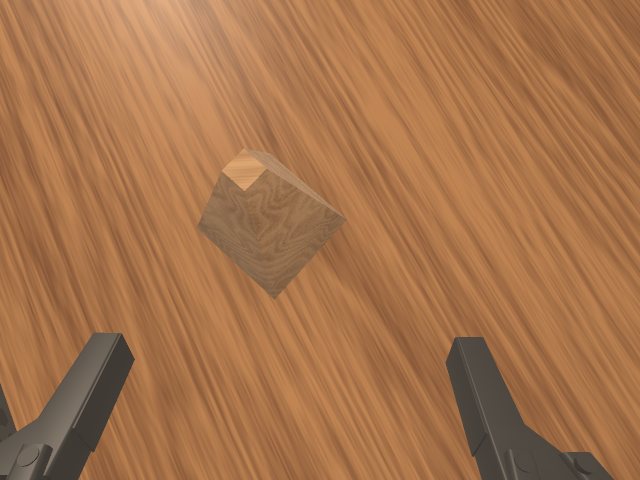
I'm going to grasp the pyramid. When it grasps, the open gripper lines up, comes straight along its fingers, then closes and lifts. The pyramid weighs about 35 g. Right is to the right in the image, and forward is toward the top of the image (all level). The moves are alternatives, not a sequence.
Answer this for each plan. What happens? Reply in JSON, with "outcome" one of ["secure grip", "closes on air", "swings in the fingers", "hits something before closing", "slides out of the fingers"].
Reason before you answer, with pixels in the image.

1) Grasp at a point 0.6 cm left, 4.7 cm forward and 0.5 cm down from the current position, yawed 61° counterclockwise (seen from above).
Open fingertips: (196, 350) and (344, 103)
Their height above the table: 2.6 cm
Way in: clear.
The fingers overlap it by 1.6 cm from their tips.
Width at the pads: 3.5 cm
Once gripped, the pads press on it about 20° from head-on.
Weight: about 35 g
Center of mass: (266, 212)
The pads can hold that.
Answer: {"outcome": "secure grip"}

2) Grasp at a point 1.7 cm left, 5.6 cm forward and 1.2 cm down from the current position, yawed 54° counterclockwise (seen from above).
Open fingertips: (159, 313) and (330, 99)
Their height above the table: 1.9 cm
Way in: clear.
The fingers overlap it by 3.1 cm from their tips.
Width at the pads: 3.8 cm
Once gripped, the pads press on it about 15° from head-on.
Weight: about 35 g
Center of mass: (266, 212)
The pads can hold that.
Answer: {"outcome": "secure grip"}

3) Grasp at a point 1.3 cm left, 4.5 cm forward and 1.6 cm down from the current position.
Open fingertips: (126, 228) and (398, 231)
Their height above the table: 1.5 cm
Way in: clear.
The fingers overlap it by 2.2 cm from their tips.
They meet a corner or a slope.
That's too steep for friction to hold.
Answer: {"outcome": "slides out of the fingers"}

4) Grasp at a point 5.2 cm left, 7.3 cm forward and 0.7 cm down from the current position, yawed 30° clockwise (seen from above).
Open fingertips: (51, 89) and (279, 222)
Their height above the table: 2.4 cm
Way in: a finger hits the pyramid at (257, 239).
Answer: {"outcome": "hits something before closing"}

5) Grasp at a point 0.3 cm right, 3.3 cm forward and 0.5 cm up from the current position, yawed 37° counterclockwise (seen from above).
Open fingertips: (161, 346) and (421, 160)
Their height above the table: 3.6 cm
Way in: clear.
Between the pads: nothing. They close 0.5 cm short of it.
Answer: {"outcome": "closes on air"}
